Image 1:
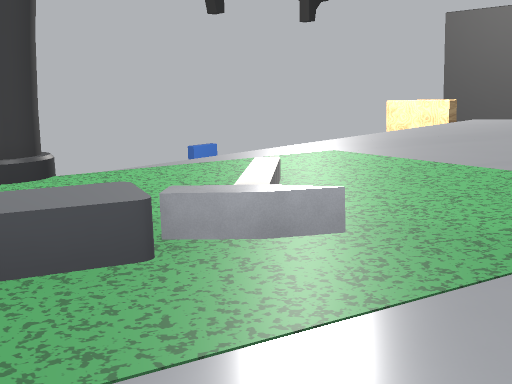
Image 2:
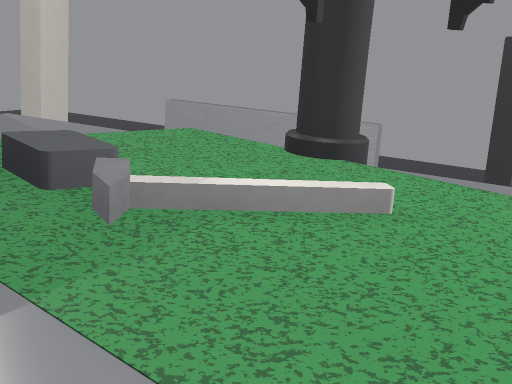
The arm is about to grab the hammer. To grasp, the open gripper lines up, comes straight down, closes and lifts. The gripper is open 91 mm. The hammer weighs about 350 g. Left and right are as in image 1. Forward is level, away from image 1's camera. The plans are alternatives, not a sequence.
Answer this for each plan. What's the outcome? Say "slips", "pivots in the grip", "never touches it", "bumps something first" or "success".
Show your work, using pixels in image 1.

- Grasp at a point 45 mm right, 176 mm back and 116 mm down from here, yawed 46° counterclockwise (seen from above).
Open fingertips: [383, 230] and [351, 194]
Their height above the table: 11 mm
Way in: clear.
Between the pads: nothing. They close 5 mm to the side of it.
Answer: never touches it

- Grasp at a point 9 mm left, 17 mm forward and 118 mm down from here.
Open fingertips: [216, 173] and [294, 161]
Their height above the table: 10 mm
Way in: clear.
The fingers overlap it by 8 mm from their tips.
They meet a corner or a slope.
That's too steep for friction to hold.
Answer: slips

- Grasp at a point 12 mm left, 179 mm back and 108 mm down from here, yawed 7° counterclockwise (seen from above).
Open fingertips: [188, 214] and [303, 185]
Their height above the table: 19 mm
Way in: clear.
The fingers overlap it by 4 mm from their tips.
Width at the pads: 30 mm
Once gripped, the pads press on it about 10° from head-on.
Weight: about 350 g
Center of mass: [240, 207], 17 mm horizontally from the middle of where it's gripped
The pads can hold that.
Answer: success
